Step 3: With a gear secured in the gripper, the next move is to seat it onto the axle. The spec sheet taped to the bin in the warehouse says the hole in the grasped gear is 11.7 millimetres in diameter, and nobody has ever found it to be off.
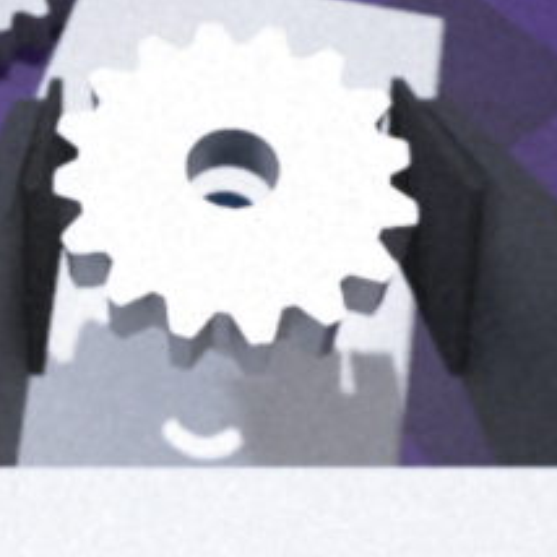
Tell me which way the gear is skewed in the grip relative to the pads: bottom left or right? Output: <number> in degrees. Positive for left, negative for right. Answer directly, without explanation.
-1
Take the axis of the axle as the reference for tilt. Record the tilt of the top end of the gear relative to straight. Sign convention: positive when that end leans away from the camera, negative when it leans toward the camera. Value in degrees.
-4°
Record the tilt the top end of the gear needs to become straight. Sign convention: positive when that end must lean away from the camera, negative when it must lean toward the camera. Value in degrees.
4°
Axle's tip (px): (226, 216)
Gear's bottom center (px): (228, 207)
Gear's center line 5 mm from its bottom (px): (230, 186)
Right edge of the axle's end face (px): (257, 220)
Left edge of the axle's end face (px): (195, 212)
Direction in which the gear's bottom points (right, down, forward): [0.02, 0.62, 0.78]
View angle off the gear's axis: 30°
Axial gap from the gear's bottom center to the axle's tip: 0.18 cm
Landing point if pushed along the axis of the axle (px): (227, 215)
